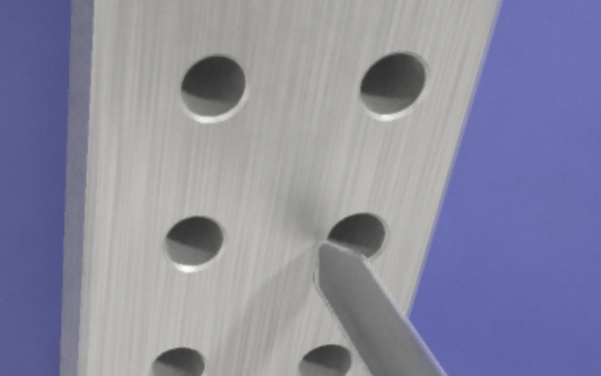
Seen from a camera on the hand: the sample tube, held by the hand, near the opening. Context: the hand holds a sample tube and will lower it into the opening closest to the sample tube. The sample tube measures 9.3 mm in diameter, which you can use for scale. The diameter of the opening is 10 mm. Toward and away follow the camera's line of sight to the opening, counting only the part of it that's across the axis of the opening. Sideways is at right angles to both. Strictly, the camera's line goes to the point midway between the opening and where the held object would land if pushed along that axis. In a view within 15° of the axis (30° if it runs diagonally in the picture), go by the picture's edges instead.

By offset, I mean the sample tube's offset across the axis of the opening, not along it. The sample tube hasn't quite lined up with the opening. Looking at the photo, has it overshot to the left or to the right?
It has overshot to the left.
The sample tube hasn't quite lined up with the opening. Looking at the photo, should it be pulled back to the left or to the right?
It should be pulled back to the right.
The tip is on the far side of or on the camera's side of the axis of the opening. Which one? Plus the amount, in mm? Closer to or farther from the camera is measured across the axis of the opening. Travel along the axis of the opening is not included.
3.6 mm to the camera's side
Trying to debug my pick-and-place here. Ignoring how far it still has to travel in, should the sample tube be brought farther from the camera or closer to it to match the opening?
Farther
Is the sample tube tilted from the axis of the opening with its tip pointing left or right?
left
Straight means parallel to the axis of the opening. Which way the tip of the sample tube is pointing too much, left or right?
It points too much to the left.
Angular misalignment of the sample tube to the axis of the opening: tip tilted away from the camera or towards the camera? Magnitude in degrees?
3° towards
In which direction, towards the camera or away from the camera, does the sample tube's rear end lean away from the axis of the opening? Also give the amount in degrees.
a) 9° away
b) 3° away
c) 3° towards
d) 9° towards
b
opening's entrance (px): (356, 241)
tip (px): (322, 246)
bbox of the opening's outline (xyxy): [327, 215, 386, 265]
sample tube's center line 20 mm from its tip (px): (368, 317)
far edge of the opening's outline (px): (367, 261)
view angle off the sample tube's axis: 40°
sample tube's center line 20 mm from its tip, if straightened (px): (359, 315)
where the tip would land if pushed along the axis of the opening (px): (320, 241)
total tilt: 4°
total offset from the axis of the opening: 6.4 mm
